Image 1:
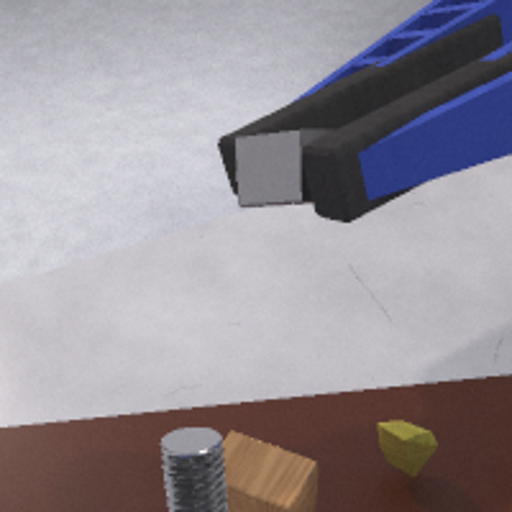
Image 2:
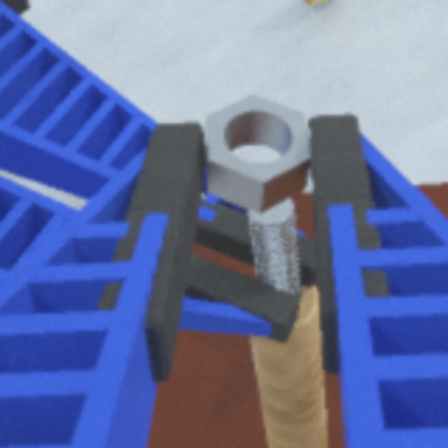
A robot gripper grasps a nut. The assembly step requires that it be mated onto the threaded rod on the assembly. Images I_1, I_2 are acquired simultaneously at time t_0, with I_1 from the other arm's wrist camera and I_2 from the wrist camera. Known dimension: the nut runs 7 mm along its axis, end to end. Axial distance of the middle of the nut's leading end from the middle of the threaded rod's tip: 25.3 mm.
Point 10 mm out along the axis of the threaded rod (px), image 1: x=183, y=361
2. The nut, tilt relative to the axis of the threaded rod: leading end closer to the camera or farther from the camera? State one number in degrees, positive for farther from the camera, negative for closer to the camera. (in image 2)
4.7
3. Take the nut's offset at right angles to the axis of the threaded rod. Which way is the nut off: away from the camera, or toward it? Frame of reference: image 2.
toward
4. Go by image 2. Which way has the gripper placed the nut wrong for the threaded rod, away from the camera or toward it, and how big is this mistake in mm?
Toward the camera, 15.1 mm.
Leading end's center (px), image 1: x=296, y=204
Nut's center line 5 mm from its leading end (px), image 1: x=294, y=155
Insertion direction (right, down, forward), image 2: [0.06, 0.75, 0.66]
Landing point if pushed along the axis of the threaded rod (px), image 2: x=269, y=283
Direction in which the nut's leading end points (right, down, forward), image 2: [-0.09, 0.71, 0.70]
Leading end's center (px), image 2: x=255, y=170
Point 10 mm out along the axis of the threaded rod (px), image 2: x=266, y=165
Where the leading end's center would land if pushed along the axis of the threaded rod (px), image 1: x=299, y=412
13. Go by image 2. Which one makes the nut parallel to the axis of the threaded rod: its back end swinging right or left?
Left
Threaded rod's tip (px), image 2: x=270, y=206
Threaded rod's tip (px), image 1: x=191, y=439
